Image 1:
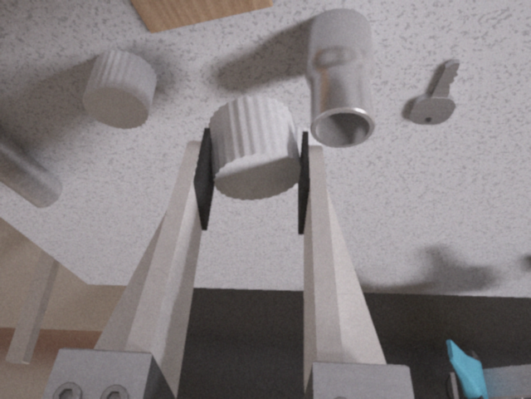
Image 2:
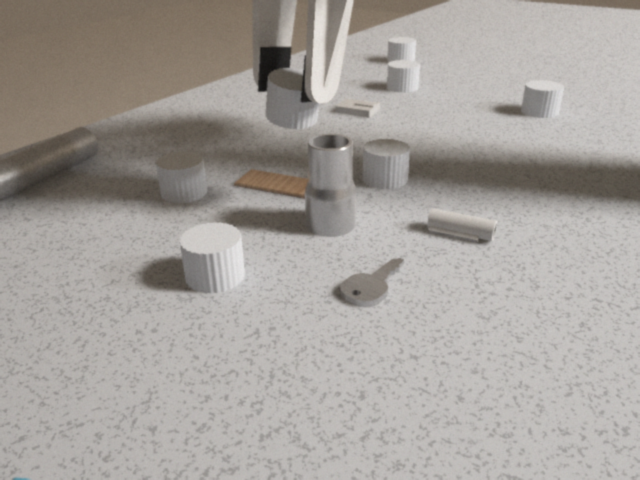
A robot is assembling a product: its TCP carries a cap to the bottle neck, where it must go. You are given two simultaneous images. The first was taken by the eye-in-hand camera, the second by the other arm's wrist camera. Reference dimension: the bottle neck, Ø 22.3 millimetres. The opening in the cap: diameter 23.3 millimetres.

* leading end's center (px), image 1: (250, 124)
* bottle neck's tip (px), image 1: (342, 129)
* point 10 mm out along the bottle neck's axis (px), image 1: (343, 153)
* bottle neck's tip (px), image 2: (330, 141)
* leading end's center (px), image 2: (291, 116)
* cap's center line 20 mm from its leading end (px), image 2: (295, 80)
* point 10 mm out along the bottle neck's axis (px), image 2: (330, 122)
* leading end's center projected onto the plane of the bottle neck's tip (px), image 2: (291, 124)
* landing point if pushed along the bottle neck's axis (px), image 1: (251, 113)

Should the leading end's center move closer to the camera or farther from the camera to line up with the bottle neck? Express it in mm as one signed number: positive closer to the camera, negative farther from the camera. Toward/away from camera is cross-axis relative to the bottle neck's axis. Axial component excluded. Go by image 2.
25

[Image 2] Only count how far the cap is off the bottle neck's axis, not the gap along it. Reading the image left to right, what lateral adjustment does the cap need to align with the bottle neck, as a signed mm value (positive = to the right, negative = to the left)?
+20 mm

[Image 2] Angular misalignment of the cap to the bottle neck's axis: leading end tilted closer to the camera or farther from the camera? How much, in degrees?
farther, 8 degrees

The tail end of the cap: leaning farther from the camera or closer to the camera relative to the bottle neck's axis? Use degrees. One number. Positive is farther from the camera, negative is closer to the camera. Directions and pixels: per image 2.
-8

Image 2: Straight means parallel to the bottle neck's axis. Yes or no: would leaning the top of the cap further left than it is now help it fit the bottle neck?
yes

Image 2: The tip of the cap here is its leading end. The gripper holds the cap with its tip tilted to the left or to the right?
The tip is tilted to the left.

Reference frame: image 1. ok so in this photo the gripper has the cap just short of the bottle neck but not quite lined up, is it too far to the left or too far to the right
too far to the left
